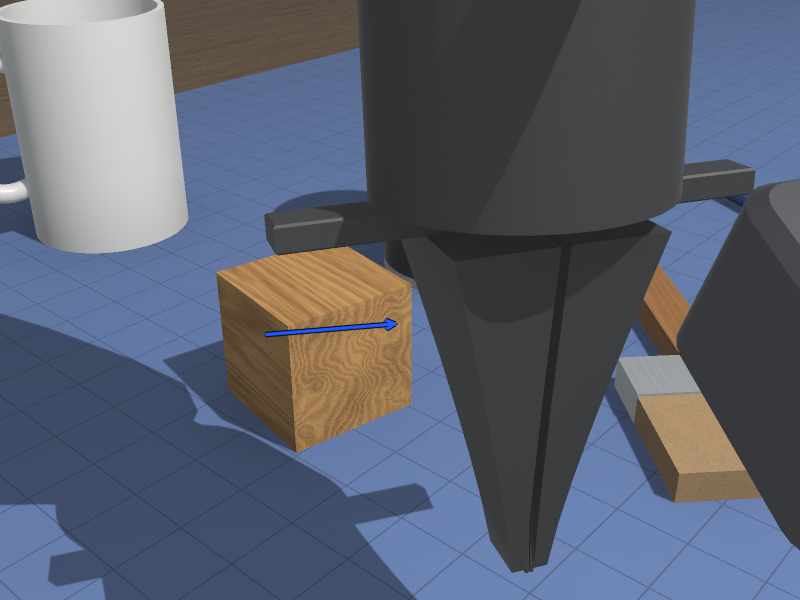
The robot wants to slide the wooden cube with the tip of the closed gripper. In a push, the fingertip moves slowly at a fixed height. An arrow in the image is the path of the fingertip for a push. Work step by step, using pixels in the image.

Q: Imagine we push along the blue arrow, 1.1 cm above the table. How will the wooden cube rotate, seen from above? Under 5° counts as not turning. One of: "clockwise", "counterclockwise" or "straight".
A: Center of mass: (315, 339)
Path: (266, 334) to (394, 323)
Looking along the push, its line passes 3.3 cm left of the center of mass.
Pushing on the left turns it clockwise.
Answer: clockwise
